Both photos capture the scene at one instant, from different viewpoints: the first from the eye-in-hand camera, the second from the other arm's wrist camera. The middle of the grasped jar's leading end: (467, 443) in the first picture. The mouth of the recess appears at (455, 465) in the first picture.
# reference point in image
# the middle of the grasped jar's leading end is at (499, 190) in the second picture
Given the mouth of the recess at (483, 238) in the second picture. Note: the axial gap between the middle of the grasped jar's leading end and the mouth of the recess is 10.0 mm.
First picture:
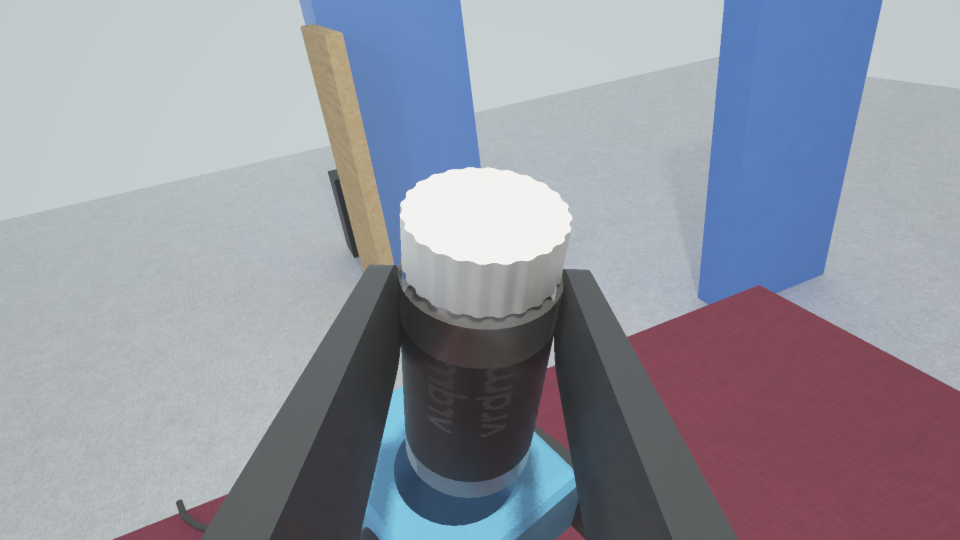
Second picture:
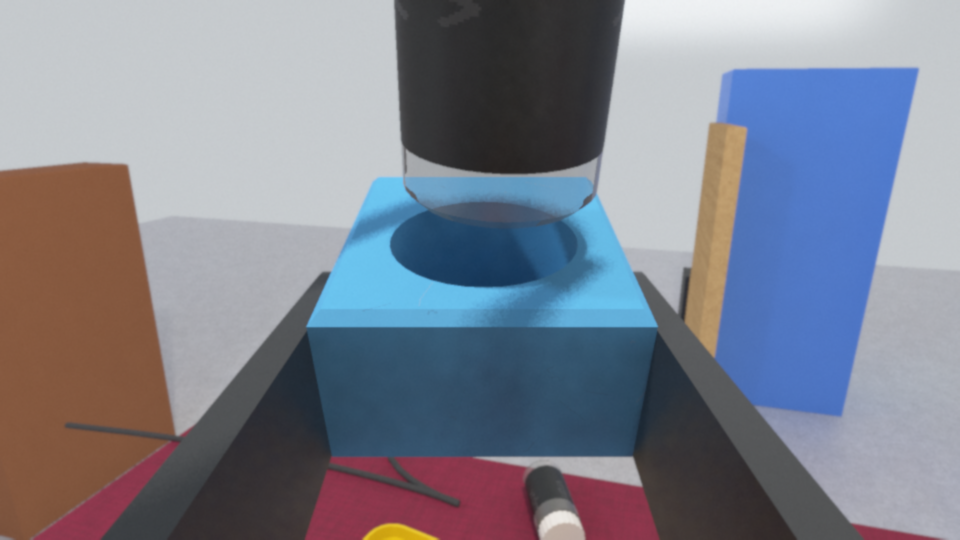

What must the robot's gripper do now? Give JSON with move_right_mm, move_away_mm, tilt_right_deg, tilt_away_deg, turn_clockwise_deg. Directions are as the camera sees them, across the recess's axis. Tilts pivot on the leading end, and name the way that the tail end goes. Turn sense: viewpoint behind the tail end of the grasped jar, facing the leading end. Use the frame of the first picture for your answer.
{"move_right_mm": -3.2, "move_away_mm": -0.4, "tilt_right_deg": -2, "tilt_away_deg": 0, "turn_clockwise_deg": 0}
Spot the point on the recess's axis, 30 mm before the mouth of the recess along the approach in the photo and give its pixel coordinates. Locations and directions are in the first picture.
(456, 398)
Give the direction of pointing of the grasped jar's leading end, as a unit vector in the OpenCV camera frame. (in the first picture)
[-0.06, 0.76, 0.65]
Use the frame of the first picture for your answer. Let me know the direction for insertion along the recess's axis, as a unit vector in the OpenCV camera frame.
[-0.03, 0.75, 0.66]
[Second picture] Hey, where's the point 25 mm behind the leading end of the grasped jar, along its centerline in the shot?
(507, 34)
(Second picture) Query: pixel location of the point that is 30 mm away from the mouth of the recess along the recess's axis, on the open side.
(484, 67)
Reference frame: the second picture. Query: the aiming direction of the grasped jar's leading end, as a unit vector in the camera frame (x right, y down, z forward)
[-0.03, 0.85, 0.53]
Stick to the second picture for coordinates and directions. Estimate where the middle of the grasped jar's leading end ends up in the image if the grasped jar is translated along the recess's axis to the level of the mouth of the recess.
(498, 242)
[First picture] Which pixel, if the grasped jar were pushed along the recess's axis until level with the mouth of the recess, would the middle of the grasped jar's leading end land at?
(467, 463)
